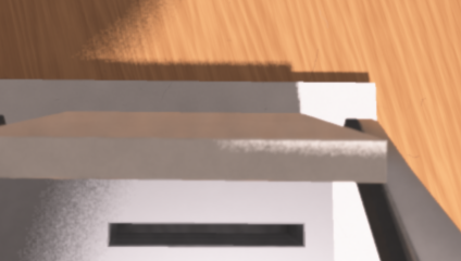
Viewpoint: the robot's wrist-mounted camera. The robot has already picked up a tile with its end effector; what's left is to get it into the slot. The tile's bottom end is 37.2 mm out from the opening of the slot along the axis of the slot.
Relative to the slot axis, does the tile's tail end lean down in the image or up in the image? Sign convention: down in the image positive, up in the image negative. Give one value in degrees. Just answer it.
+7

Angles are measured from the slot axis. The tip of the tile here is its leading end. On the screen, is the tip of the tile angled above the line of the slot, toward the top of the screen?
Yes

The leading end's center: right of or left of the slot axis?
Left

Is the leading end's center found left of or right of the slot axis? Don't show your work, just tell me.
Left

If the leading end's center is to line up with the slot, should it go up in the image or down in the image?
Down

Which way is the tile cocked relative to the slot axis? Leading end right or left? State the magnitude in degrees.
Right, 3°

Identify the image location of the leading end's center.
[185, 123]

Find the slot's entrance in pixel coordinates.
[206, 234]

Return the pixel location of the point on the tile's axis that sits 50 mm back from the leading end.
[174, 145]

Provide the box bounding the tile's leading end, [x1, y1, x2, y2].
[68, 111, 303, 136]

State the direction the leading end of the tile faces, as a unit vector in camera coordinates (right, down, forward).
[0.03, 0.02, 1.00]

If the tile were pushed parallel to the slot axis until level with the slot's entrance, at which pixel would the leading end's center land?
[183, 128]
